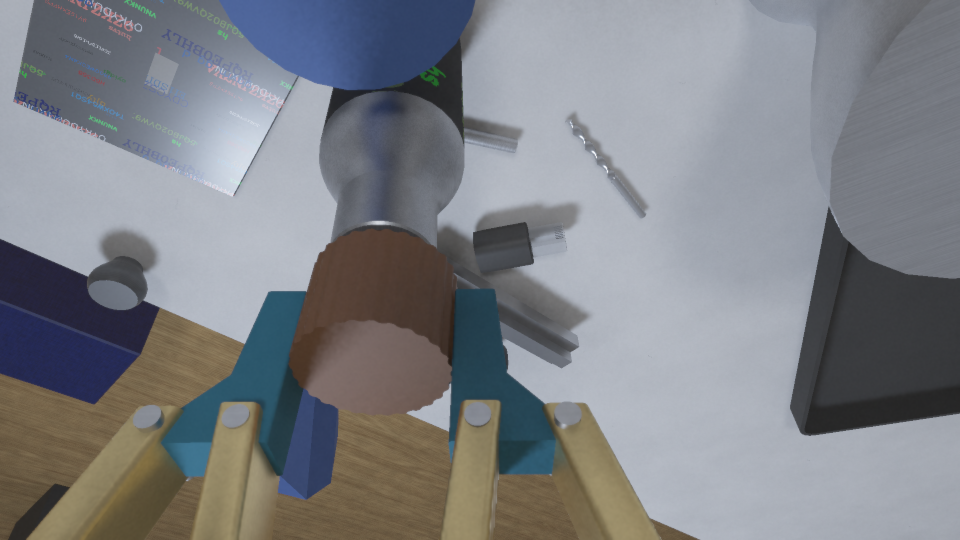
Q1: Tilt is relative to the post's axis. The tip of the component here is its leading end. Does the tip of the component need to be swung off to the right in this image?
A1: No.
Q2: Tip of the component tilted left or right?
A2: Right
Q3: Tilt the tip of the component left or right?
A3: Left
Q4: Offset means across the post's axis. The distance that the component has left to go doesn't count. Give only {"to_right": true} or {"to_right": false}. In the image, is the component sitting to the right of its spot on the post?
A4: {"to_right": true}
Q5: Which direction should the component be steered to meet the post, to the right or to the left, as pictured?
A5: It should be steered to the left.
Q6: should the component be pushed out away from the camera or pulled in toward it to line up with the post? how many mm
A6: pushed out away from the camera, 2 mm
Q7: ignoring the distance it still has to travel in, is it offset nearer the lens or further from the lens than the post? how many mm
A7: nearer the lens, 2 mm
